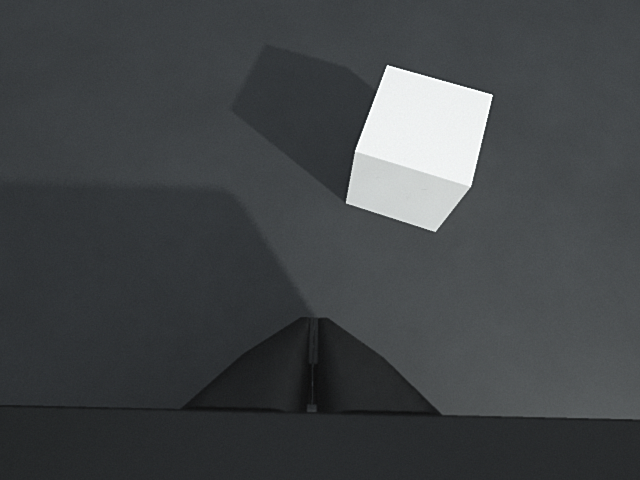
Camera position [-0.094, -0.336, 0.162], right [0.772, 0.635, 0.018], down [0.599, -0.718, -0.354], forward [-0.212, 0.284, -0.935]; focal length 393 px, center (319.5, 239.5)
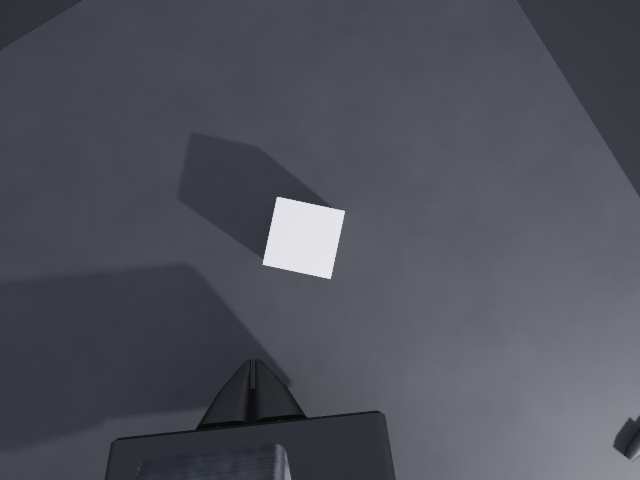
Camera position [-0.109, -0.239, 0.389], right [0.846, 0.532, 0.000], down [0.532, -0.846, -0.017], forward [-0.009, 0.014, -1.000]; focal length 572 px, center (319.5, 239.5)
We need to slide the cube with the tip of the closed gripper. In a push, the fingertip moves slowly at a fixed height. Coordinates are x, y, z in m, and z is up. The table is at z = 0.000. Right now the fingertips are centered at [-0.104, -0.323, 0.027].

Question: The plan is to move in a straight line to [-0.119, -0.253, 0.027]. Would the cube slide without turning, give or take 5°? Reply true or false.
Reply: true
